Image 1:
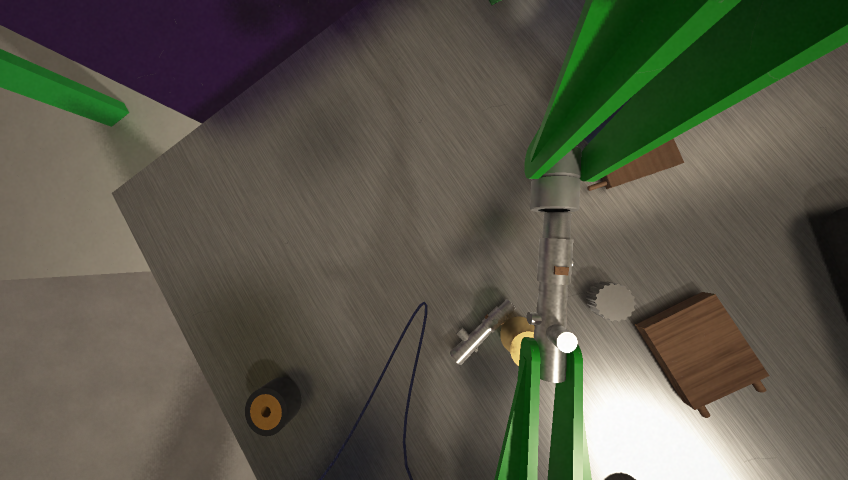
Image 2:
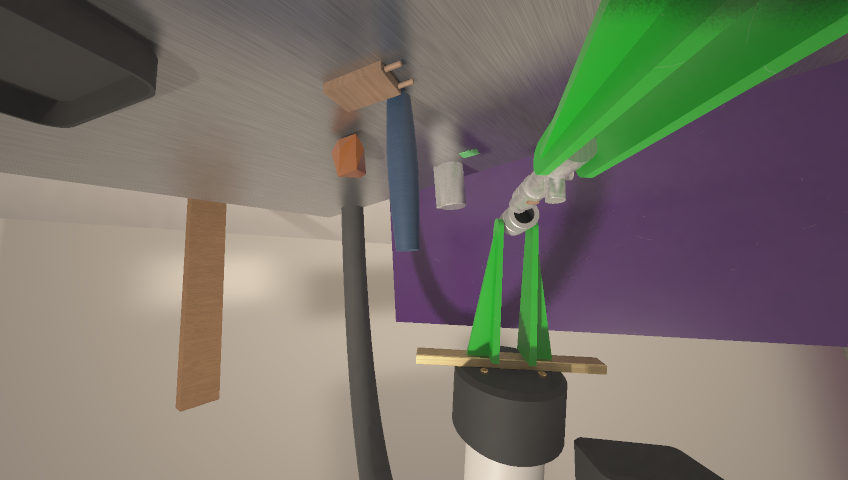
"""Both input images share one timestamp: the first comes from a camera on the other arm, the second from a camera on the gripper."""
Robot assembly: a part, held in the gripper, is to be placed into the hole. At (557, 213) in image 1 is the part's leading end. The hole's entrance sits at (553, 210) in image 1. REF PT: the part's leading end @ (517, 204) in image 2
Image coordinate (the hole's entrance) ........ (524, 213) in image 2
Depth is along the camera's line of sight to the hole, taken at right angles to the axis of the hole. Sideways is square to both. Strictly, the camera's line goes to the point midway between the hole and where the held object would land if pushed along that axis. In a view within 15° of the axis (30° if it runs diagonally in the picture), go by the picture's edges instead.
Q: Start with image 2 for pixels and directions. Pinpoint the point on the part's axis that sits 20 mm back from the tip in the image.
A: (530, 192)

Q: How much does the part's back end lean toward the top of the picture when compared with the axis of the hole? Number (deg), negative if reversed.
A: 2.4

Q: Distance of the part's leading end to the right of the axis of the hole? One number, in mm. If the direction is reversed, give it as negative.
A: -3.4

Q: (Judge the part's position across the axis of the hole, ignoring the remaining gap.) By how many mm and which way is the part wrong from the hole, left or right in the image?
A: 3.4 mm left

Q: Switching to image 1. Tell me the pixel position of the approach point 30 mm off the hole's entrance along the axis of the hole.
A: (550, 287)

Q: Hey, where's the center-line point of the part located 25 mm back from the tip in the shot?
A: (553, 273)

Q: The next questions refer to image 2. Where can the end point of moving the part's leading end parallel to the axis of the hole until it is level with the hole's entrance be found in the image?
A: (517, 205)

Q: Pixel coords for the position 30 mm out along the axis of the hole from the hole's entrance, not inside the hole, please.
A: (545, 197)

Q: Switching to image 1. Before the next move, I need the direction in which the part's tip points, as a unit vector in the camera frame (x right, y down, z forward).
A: [0.06, -1.00, -0.01]

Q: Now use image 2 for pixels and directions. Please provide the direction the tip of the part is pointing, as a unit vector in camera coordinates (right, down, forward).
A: [0.01, 0.21, 0.98]

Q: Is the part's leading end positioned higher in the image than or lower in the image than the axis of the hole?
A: higher

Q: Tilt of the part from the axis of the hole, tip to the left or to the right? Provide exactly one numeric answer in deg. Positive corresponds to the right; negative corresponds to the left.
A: -0.3

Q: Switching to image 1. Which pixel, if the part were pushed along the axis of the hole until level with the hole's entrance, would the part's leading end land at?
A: (557, 212)

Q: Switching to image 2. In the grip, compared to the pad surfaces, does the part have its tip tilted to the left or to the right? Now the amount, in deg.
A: 0.2° left
